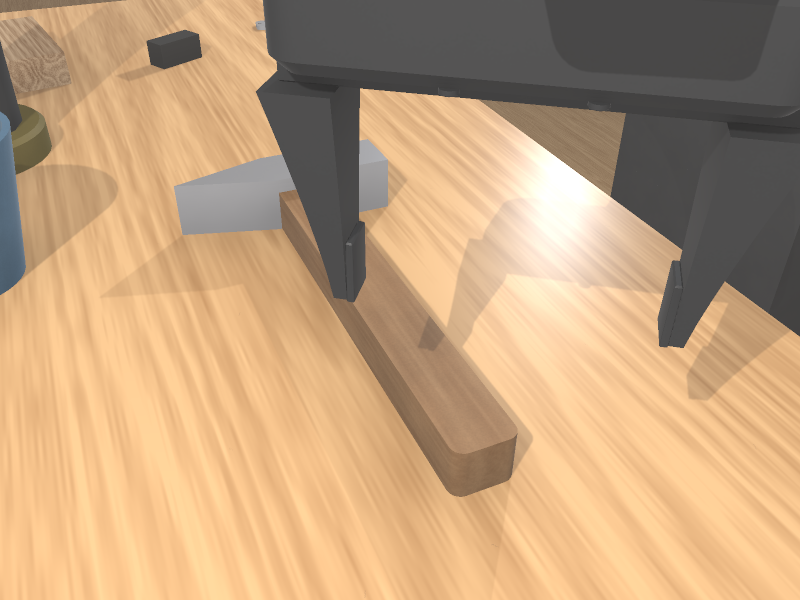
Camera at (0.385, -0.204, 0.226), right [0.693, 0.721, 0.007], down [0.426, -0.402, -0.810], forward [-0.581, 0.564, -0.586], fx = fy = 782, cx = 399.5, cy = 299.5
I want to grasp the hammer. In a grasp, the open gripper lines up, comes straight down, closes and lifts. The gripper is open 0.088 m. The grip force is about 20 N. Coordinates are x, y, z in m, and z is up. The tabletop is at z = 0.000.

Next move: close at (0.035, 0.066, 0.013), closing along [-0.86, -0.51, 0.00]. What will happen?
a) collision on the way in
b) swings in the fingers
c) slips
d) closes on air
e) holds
c
